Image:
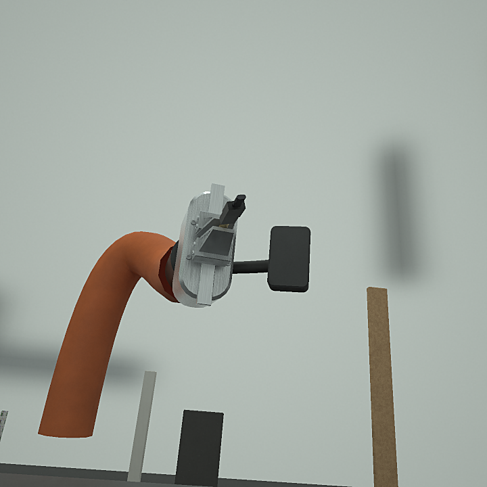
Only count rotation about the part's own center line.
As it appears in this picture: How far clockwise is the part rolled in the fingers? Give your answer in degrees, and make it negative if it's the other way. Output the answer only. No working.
-17
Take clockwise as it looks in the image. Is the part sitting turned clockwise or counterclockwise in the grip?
counterclockwise
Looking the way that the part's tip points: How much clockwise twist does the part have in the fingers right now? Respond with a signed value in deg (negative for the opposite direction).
+17
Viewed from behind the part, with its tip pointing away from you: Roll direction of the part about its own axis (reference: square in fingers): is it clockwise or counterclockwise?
clockwise
